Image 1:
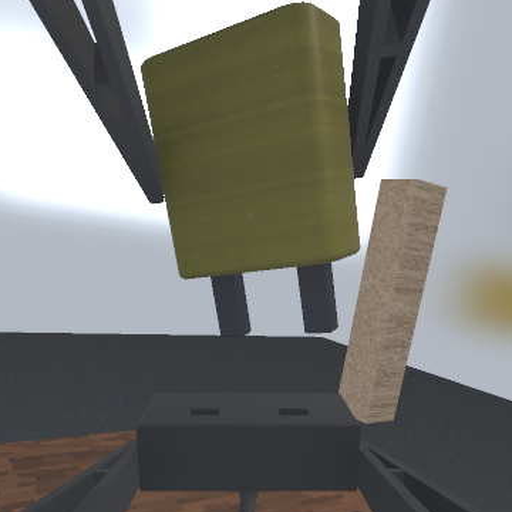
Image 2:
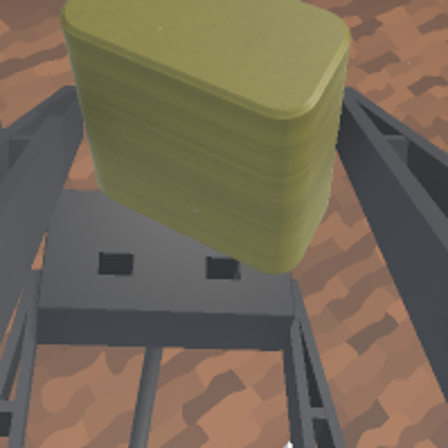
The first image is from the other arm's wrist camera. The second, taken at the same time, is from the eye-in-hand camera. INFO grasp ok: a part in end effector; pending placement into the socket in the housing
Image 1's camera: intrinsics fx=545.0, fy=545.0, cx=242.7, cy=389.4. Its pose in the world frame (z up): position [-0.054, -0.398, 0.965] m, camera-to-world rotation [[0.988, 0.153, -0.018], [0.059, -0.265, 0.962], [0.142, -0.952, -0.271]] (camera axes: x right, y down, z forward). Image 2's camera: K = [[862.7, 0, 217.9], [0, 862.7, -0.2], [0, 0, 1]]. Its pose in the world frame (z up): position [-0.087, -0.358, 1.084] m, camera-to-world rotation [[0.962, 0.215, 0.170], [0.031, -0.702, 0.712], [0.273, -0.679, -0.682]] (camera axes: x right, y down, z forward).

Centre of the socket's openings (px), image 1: (249, 411)
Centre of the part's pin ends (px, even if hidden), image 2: (213, 233)
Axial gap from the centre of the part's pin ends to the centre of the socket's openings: 20.0 mm
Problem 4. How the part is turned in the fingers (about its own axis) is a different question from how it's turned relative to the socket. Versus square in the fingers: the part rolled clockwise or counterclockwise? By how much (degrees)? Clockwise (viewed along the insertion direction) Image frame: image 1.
Clockwise, 28.9°
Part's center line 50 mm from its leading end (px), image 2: (204, 62)
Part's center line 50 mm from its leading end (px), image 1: (243, 94)
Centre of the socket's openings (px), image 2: (170, 266)
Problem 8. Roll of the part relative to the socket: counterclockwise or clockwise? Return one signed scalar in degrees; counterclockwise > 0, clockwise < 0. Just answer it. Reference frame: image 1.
-29.7
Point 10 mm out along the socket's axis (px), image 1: (249, 372)
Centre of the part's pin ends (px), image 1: (277, 333)
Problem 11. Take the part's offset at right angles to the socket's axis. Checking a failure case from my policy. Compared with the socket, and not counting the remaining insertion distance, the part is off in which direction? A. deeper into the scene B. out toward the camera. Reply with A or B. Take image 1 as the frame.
B
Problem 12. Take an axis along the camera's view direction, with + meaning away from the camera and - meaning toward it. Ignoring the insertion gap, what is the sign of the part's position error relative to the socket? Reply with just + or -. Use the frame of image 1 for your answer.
-
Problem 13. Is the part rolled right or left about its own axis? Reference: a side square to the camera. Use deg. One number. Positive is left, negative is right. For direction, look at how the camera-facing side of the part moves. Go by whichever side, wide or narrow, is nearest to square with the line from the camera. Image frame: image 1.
27.7
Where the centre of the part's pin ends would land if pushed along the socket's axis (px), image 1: (275, 416)
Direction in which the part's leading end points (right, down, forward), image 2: [0.02, 0.69, 0.72]
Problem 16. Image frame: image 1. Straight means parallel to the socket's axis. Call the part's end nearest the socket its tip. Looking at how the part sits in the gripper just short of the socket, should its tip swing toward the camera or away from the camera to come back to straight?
Its tip should swing 1.6° toward the camera.
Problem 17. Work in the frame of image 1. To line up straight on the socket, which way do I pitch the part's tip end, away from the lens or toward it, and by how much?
Toward the lens, 1.6°
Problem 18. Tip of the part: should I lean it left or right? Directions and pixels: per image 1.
Left.
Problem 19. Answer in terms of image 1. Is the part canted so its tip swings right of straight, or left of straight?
Right
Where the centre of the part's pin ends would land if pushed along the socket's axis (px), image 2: (201, 283)
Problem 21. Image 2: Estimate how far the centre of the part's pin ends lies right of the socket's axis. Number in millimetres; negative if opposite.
7.0
